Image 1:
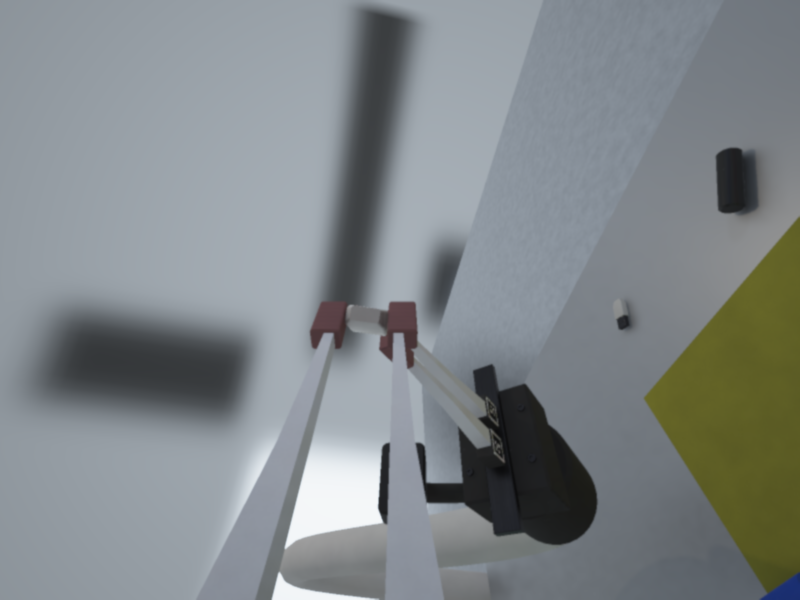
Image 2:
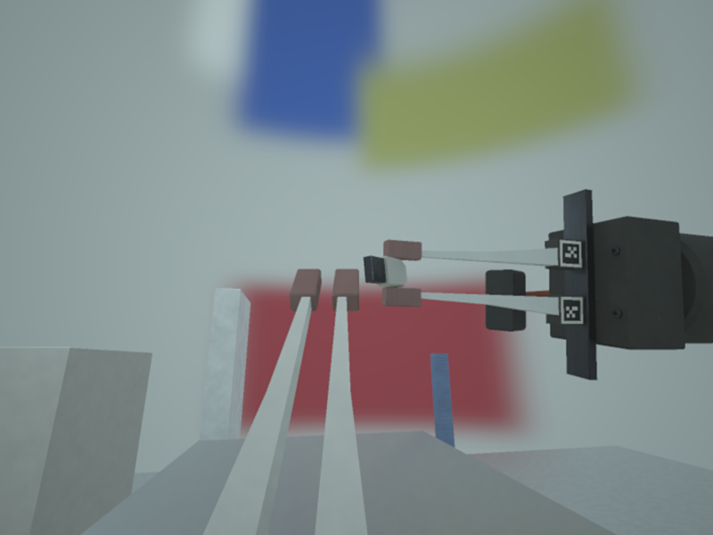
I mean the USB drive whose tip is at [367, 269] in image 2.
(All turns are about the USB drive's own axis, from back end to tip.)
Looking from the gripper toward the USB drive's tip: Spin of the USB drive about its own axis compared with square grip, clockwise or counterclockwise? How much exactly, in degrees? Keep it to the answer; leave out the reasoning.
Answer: Clockwise, 8.1 degrees

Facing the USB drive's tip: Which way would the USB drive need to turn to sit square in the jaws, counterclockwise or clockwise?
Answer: Clockwise

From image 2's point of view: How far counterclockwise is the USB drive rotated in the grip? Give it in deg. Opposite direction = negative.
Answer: +8.1

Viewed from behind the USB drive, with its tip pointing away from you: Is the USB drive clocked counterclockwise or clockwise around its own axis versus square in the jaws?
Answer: Clockwise

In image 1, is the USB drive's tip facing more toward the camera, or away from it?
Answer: Away

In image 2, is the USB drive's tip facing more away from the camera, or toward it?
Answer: Toward
